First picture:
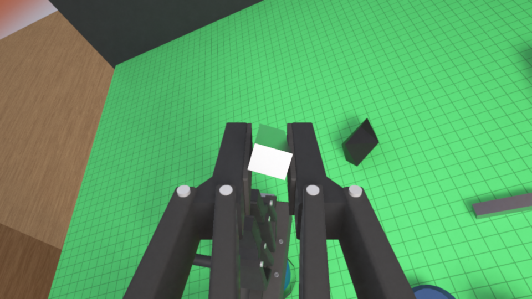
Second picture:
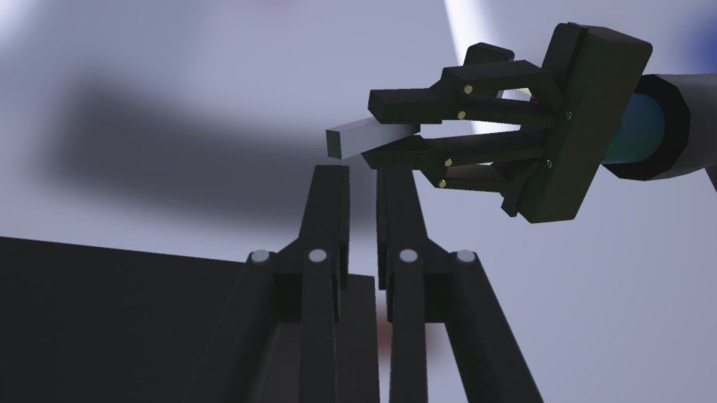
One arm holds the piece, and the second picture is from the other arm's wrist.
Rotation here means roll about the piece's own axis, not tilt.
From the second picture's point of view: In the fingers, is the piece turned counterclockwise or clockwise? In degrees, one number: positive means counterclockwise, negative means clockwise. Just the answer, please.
16
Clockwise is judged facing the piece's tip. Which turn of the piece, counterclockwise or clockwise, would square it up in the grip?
clockwise
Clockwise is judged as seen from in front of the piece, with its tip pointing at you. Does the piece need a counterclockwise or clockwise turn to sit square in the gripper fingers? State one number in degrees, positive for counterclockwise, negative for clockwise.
-16
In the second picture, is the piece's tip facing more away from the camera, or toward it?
toward
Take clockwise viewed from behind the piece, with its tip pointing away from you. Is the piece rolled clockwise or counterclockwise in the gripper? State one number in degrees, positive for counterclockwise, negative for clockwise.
-16
